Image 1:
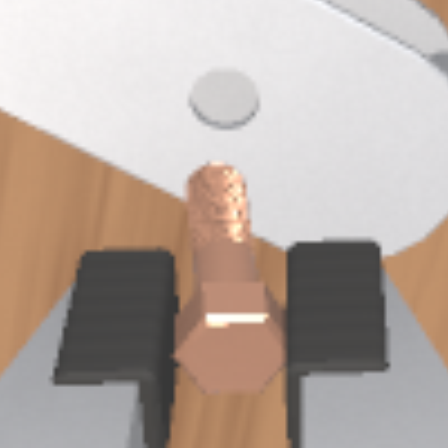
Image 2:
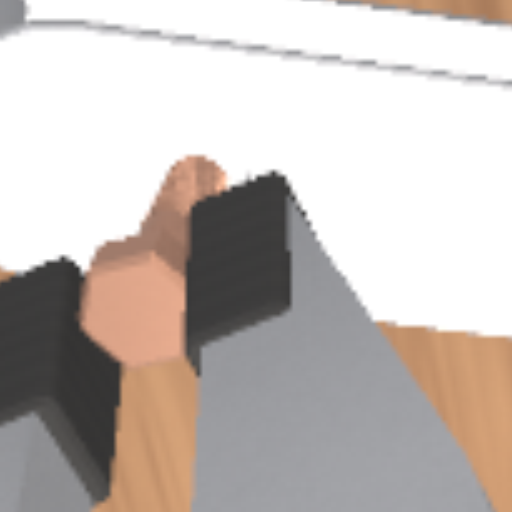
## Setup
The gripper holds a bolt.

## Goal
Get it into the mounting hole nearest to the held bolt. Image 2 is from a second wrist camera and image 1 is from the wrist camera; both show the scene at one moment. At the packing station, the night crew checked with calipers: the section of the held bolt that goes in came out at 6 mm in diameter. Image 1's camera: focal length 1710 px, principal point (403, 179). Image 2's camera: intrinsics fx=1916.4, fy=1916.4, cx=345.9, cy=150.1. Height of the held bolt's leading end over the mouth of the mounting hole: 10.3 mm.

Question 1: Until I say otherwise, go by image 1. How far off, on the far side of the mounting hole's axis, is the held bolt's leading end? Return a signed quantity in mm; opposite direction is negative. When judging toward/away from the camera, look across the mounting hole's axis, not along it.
4.4

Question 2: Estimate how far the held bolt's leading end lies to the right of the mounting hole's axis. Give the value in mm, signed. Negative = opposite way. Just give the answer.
-0.2

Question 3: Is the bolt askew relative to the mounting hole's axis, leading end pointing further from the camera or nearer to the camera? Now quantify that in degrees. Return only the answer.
nearer, 6.3°

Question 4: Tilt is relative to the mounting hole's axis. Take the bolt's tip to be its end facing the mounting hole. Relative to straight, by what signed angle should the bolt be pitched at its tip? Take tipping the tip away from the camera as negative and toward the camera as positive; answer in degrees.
-6.3°

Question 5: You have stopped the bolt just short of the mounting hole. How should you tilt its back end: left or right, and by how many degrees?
Left, 7.0°
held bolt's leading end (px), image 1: (215, 185)
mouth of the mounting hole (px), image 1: (224, 99)
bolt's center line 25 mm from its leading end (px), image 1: (234, 356)
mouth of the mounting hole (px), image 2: (213, 172)
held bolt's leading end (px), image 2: (197, 183)
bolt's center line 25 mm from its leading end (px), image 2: (139, 313)
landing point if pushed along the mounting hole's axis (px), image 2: (201, 132)
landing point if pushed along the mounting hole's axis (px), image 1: (219, 136)

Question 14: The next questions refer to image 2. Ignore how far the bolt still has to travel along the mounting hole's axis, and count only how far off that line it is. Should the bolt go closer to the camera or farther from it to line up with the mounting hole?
Farther

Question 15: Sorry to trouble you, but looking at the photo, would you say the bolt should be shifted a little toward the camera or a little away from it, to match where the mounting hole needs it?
away

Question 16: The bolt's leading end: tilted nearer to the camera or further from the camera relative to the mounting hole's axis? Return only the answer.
further
